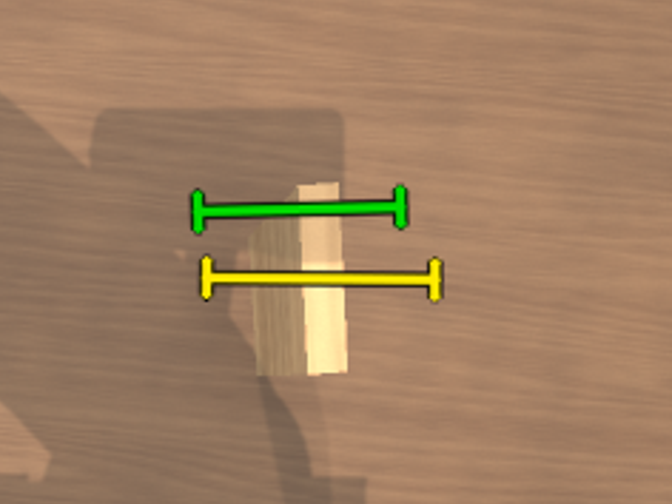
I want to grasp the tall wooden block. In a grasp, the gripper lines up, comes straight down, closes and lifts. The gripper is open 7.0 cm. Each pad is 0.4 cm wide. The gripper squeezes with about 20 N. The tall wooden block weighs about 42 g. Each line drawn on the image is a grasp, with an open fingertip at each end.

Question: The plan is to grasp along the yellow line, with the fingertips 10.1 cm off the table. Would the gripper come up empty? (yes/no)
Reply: yes
